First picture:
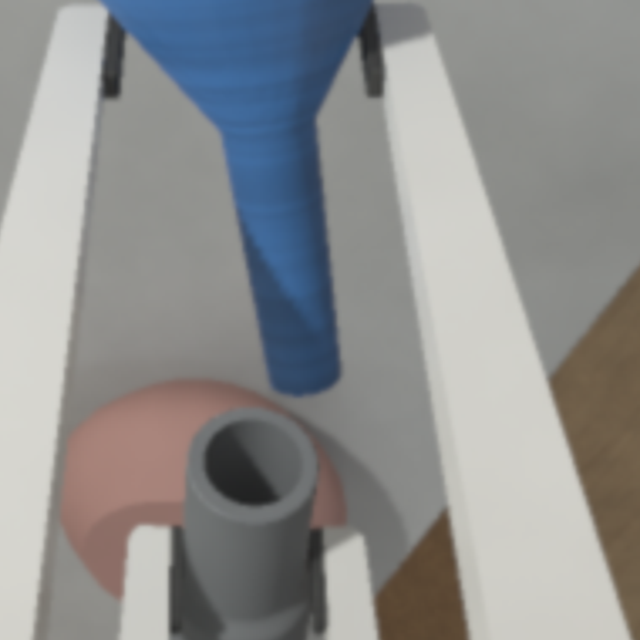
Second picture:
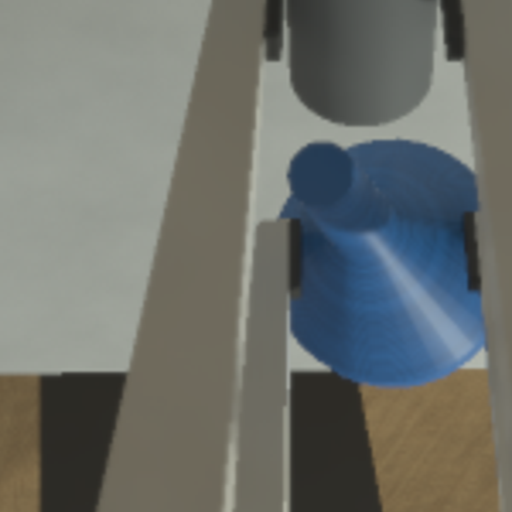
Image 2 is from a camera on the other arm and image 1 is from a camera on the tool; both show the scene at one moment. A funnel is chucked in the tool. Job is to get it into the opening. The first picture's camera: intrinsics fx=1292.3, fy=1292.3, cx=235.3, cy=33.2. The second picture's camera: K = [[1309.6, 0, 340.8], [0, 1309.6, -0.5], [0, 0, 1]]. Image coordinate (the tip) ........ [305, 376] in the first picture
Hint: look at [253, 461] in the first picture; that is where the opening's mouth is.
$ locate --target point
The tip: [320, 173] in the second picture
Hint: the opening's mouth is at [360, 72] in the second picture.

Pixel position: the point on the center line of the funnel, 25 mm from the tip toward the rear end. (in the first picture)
[282, 221]
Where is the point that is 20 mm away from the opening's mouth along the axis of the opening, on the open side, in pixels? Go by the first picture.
[261, 382]
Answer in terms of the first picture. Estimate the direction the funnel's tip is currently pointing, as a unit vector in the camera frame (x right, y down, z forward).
[0.14, 0.95, 0.27]
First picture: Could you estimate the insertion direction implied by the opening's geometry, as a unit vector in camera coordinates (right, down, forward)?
[-0.05, 0.79, 0.61]
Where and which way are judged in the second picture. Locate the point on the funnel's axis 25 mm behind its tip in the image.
[348, 208]
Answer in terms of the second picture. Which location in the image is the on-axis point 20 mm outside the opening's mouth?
[359, 155]
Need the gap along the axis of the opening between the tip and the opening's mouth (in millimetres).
23.2 mm
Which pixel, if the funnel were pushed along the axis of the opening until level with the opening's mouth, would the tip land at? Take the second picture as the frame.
[318, 79]
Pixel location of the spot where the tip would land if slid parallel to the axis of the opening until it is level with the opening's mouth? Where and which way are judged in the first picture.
[292, 468]
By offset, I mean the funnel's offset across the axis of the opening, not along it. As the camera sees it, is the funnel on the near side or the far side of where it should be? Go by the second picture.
the near side
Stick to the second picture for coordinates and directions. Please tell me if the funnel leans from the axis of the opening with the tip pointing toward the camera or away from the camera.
toward
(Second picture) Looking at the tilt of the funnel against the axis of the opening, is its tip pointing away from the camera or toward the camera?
toward
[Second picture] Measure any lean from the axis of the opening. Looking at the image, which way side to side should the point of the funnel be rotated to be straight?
Right
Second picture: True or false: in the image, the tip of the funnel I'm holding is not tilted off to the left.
False
